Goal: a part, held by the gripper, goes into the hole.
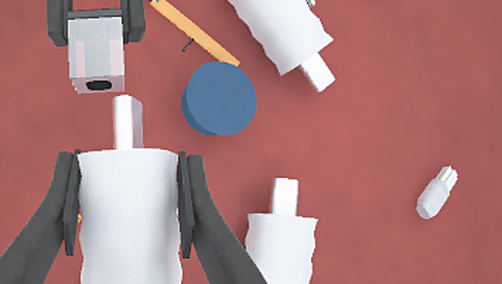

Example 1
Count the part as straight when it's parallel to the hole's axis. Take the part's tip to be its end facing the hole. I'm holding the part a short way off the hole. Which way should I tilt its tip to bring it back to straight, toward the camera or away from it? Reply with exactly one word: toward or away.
toward
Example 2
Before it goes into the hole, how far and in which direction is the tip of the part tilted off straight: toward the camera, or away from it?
3.8° away from the camera
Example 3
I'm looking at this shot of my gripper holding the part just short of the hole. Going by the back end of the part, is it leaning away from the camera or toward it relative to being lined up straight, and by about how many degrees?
Toward the camera, 3.8°
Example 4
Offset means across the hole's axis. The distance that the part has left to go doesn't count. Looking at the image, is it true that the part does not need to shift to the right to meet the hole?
Yes
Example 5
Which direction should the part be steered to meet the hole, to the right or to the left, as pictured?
It should be steered to the left.
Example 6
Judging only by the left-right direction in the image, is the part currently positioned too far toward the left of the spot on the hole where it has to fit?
No
